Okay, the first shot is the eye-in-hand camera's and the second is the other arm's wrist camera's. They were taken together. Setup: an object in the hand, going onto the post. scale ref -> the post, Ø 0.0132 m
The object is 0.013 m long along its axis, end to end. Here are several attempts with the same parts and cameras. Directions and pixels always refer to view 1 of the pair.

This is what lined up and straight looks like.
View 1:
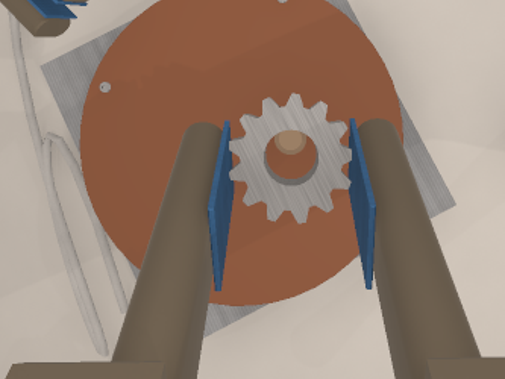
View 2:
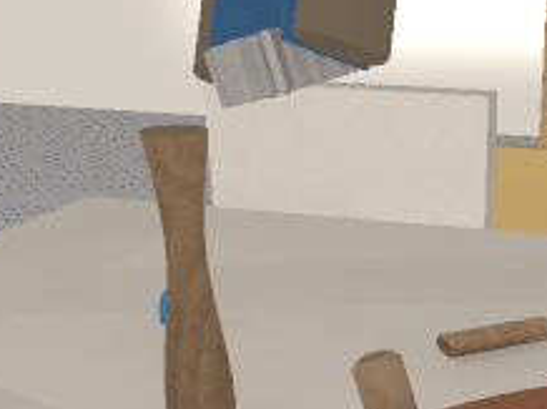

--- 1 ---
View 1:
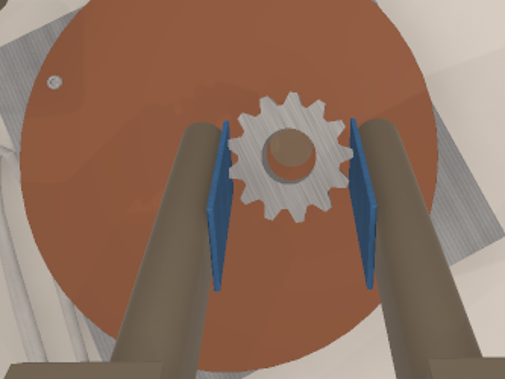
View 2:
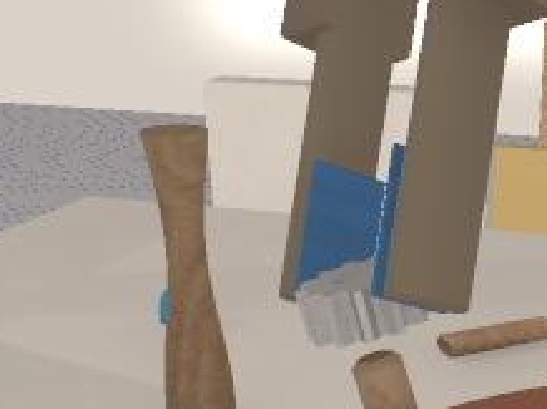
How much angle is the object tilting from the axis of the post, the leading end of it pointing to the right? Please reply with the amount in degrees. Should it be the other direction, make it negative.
4
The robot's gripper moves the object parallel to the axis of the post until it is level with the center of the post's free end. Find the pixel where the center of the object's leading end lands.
(291, 153)

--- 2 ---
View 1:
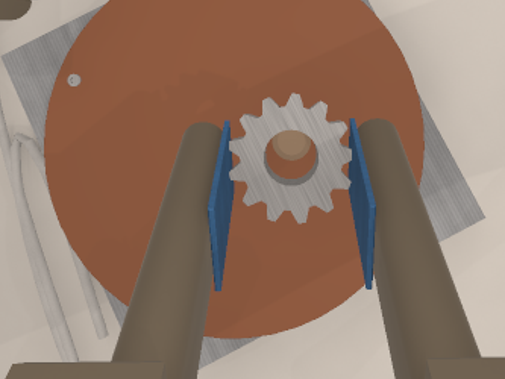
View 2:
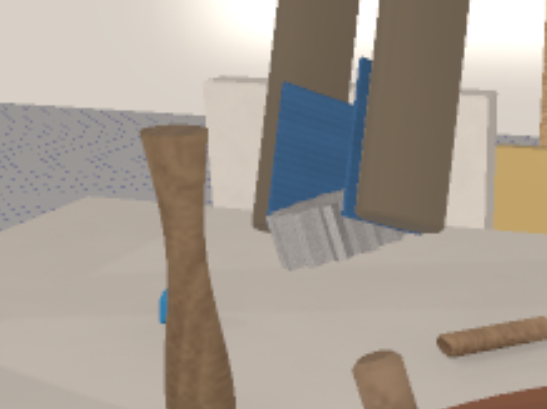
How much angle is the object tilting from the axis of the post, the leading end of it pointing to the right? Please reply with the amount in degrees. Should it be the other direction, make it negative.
0
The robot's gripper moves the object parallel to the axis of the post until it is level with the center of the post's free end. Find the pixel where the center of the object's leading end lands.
(290, 145)

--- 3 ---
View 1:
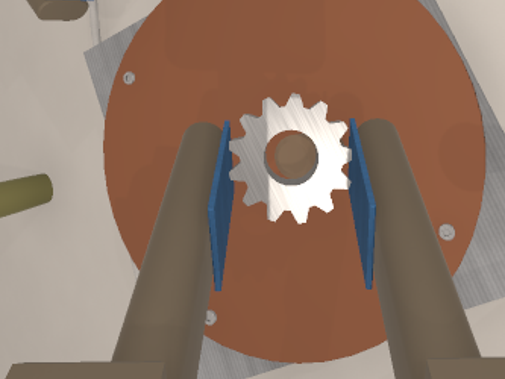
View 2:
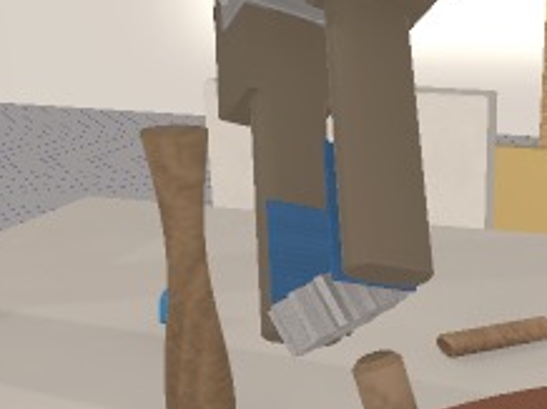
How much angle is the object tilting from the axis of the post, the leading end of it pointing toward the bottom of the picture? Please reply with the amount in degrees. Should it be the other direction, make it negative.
-5
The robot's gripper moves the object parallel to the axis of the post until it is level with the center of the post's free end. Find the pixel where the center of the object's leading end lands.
(301, 150)

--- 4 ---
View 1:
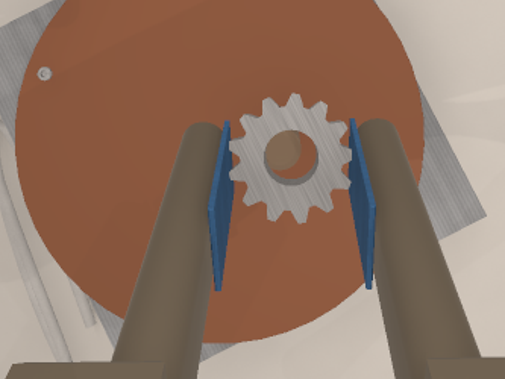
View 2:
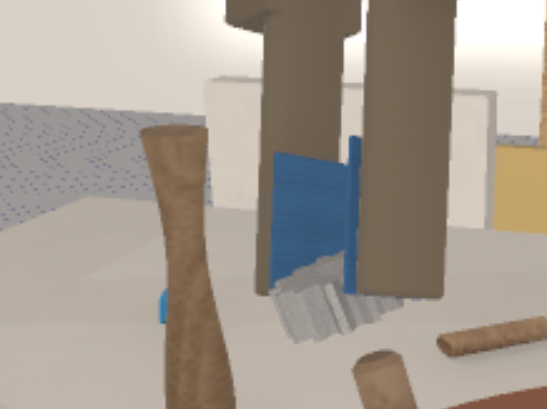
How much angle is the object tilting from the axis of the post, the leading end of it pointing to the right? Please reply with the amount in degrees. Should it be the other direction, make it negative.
0
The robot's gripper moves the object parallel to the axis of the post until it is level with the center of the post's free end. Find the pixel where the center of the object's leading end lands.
(290, 146)
